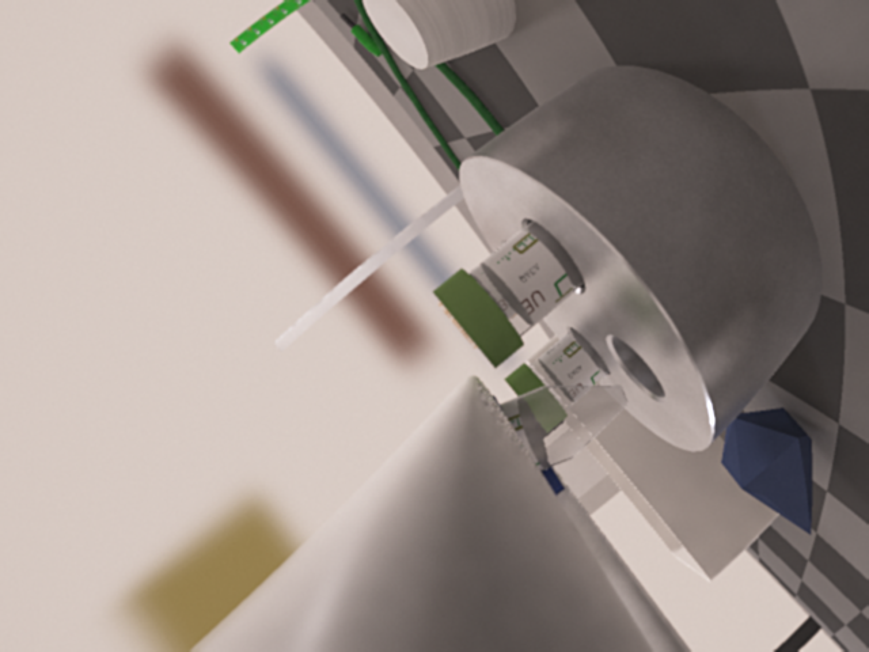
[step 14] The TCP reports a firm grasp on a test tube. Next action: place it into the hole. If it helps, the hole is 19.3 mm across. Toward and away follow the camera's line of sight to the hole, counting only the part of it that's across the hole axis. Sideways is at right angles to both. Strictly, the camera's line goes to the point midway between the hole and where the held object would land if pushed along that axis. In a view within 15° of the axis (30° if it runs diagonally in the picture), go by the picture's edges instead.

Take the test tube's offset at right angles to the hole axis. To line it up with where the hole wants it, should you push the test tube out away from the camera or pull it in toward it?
Push out
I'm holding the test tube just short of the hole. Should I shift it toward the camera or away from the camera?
I should shift it away from the camera.
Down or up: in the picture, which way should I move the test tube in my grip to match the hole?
up
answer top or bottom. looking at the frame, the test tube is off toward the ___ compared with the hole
bottom
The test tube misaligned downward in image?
Yes
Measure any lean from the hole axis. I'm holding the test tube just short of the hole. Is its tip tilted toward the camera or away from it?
Toward the camera.
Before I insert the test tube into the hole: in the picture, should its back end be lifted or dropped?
Dropped
